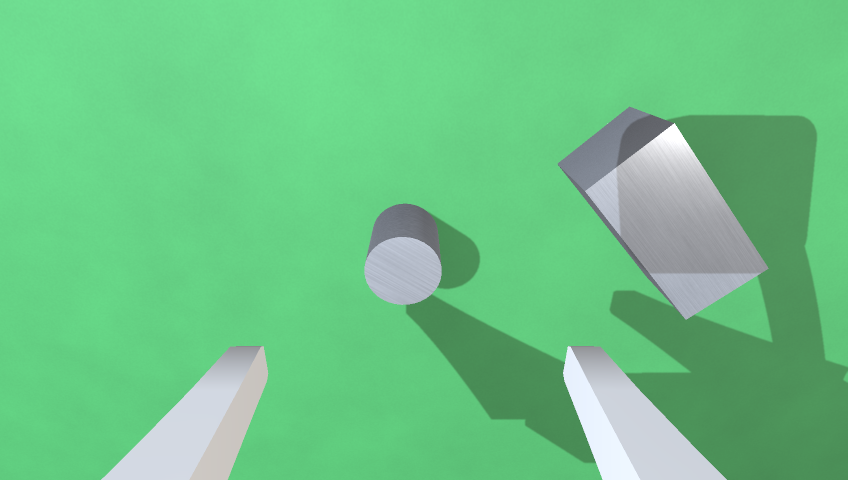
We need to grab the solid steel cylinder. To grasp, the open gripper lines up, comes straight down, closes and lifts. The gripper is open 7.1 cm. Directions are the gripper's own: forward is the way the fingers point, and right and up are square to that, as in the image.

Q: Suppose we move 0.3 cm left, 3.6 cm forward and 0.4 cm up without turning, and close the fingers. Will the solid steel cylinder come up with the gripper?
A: No.

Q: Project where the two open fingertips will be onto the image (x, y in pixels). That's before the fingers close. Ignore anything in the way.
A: (289, 269) and (522, 270)

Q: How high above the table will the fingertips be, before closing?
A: 3.3 cm
